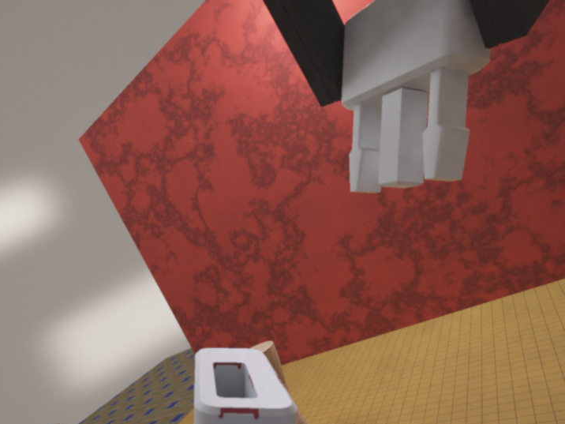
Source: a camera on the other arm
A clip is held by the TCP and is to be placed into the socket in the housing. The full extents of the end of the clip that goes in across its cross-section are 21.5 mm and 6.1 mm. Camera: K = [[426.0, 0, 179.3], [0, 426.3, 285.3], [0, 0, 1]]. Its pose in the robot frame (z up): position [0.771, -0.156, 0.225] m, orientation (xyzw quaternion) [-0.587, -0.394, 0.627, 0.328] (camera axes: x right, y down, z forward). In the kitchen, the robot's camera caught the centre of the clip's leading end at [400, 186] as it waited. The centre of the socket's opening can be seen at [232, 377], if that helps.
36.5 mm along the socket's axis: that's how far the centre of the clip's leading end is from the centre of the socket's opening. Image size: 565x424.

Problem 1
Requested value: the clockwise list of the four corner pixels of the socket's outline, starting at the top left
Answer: [212, 361], [244, 362], [259, 398], [216, 397]
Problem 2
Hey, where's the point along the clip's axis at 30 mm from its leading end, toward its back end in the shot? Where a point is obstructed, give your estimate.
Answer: [409, 12]
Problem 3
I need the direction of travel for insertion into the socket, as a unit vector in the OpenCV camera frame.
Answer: [-0.01, 1.00, 0.09]
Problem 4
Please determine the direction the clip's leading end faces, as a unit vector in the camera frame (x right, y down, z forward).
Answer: [-0.01, 1.00, 0.09]
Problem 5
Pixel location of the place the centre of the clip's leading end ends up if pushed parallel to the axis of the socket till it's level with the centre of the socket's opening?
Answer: [389, 381]
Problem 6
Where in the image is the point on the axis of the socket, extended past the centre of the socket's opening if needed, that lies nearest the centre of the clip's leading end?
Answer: [236, 186]
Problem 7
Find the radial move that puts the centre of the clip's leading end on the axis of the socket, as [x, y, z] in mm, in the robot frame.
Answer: [1.1, -25.9, 14.5]
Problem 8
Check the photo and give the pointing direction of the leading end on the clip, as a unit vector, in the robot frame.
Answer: [-0.04, -0.49, -0.87]
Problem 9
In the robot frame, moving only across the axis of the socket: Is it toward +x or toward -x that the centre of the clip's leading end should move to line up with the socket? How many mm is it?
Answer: +x, 1.1 mm
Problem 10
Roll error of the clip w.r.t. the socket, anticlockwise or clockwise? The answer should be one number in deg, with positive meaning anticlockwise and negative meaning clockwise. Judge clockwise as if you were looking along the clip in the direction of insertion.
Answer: 22
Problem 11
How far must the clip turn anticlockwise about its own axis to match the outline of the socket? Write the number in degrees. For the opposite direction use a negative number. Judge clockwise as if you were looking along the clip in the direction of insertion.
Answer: -22
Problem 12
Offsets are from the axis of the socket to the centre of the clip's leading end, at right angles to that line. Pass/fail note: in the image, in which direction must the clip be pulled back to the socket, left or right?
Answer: Left
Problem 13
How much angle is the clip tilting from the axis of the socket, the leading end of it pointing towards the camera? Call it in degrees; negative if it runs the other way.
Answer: 0
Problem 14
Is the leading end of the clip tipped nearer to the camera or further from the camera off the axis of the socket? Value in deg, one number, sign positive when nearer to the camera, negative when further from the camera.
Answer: 0
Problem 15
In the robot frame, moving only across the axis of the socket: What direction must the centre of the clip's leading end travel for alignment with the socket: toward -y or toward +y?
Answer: -y
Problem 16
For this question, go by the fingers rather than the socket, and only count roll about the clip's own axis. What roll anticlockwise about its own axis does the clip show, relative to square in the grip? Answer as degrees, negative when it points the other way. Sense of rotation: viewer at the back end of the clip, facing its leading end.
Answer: -11
